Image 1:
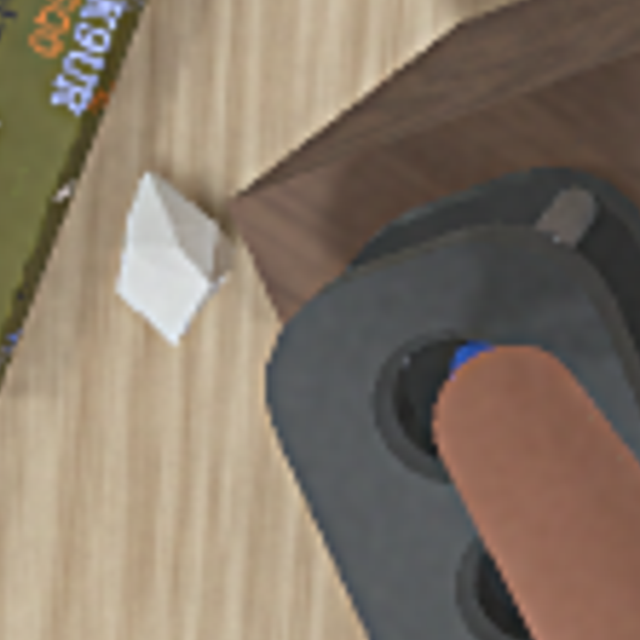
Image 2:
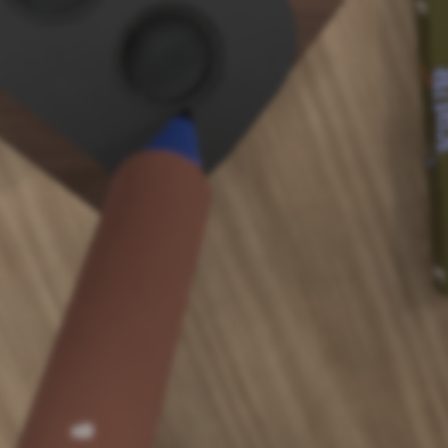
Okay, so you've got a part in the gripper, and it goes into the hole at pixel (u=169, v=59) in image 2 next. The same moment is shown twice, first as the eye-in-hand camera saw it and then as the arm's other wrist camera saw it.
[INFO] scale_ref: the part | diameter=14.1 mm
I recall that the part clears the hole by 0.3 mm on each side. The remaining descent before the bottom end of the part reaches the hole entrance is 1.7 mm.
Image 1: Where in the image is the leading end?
[463, 345]
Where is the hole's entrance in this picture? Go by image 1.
[453, 407]
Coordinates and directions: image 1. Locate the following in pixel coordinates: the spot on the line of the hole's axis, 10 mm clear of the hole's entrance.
[424, 446]
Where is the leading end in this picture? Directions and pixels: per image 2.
[186, 111]
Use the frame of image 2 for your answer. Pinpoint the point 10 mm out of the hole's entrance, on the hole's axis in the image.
[184, 68]
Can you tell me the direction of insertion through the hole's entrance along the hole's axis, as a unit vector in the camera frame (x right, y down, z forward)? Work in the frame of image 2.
[-0.18, -0.15, 0.97]
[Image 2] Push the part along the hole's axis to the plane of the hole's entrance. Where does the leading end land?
[183, 109]
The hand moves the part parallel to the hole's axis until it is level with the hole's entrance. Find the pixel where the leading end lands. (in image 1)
[468, 339]
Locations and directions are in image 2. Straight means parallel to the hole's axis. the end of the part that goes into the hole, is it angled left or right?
right
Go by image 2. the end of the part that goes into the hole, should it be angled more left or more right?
left
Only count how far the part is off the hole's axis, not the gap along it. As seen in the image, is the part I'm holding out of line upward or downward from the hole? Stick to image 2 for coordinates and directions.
downward
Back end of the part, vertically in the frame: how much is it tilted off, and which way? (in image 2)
17°, down
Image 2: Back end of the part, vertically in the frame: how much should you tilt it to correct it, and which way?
17°, up
